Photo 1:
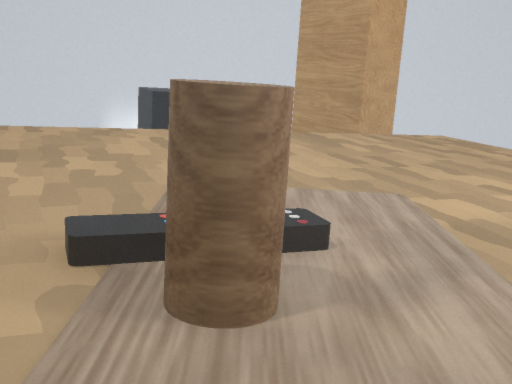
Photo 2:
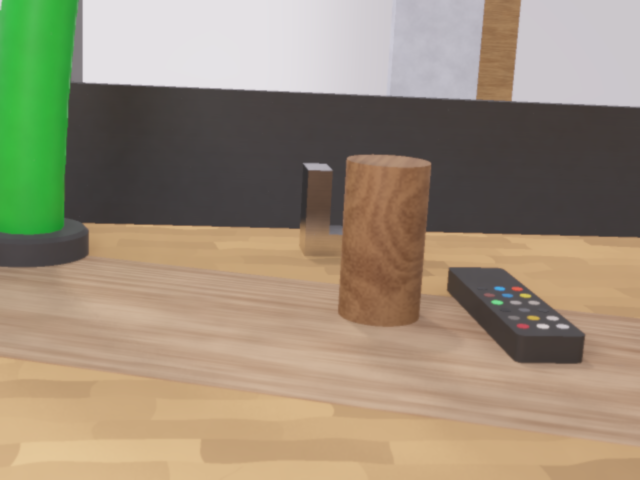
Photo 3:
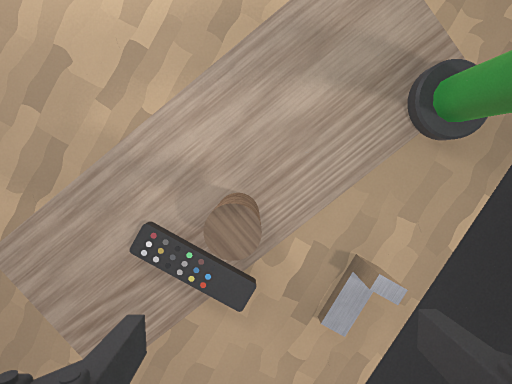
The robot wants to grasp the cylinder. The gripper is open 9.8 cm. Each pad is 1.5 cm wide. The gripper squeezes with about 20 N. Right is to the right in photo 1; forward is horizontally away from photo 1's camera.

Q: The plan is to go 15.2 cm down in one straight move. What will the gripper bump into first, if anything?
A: Nothing
